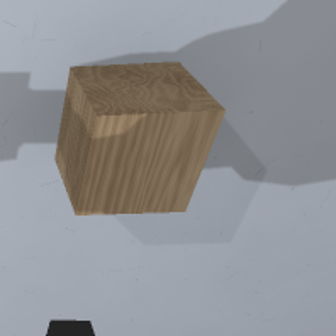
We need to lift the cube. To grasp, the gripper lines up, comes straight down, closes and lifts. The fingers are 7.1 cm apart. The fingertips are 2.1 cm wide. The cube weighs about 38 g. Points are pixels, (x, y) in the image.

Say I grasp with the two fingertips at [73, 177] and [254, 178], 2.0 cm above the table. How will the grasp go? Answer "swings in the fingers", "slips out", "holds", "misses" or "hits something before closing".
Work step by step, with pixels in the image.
Way in: a finger hits the cube at [89, 184].
Answer: hits something before closing
